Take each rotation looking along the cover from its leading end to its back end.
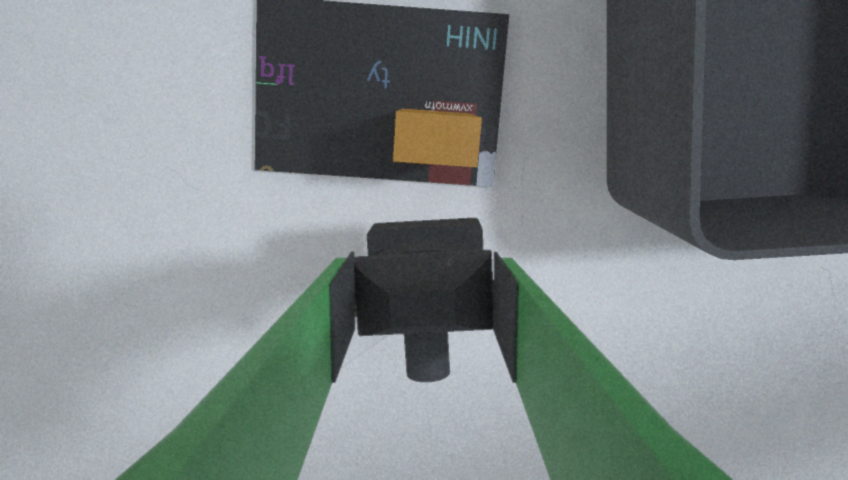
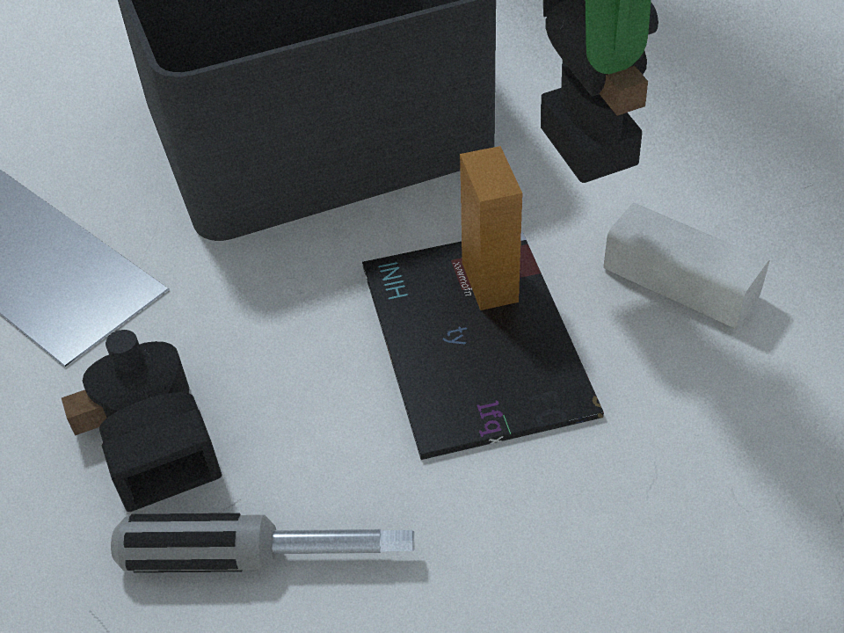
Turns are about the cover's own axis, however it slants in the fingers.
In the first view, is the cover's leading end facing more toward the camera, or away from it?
Away

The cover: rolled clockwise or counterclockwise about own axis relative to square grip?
Clockwise

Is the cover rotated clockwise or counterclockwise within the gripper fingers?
Clockwise
